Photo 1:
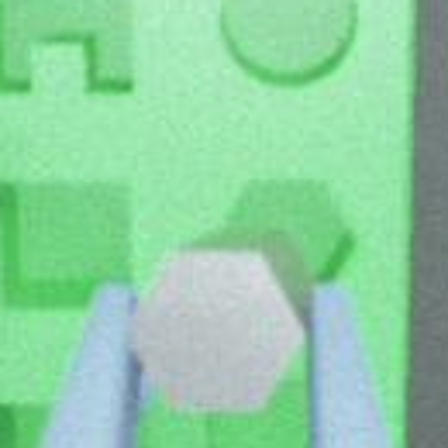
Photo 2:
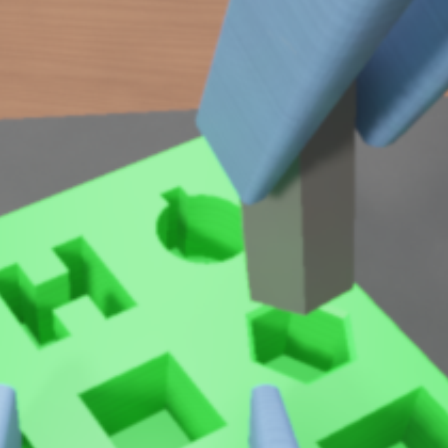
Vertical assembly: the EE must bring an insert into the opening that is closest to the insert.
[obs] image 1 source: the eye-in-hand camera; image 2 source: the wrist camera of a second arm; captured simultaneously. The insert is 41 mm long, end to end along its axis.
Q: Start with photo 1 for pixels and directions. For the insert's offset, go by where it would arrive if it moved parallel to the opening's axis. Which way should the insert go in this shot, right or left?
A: It should go right.
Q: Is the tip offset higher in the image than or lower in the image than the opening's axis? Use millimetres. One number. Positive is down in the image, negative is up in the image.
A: +1.7
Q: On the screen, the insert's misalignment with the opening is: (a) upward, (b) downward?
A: (b) downward
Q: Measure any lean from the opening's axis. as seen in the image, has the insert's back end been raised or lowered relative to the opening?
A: it's been raised.
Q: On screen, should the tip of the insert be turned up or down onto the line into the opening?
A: up
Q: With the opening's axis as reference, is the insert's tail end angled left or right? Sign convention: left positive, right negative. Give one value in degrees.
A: +5
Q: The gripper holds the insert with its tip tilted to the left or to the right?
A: The tip is tilted to the right.
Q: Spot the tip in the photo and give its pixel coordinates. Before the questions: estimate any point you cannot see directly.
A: (249, 294)
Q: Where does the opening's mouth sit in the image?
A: (288, 245)
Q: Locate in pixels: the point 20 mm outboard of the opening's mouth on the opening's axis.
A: (289, 280)
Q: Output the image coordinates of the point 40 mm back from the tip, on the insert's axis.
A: (214, 330)
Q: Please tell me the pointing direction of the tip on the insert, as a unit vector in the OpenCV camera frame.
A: [0.08, -0.13, 0.99]
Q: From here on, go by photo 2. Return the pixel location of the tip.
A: (298, 275)
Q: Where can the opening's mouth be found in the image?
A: (300, 336)
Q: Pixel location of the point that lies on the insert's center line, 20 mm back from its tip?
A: (294, 177)
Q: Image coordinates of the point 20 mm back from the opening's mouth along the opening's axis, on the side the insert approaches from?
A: (316, 260)
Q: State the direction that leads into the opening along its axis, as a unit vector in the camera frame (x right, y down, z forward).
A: [-0.04, 0.58, 0.82]
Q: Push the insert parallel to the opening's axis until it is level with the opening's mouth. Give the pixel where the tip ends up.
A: (283, 354)
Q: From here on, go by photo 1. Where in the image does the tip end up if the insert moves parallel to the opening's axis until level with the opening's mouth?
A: (252, 257)
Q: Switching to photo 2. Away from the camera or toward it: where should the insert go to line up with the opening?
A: Away from it
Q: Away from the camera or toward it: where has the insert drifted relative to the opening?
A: Toward it
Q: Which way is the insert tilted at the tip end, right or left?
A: Right
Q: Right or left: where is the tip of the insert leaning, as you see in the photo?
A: right
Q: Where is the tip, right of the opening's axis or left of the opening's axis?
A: Left
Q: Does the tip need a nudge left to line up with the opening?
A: No
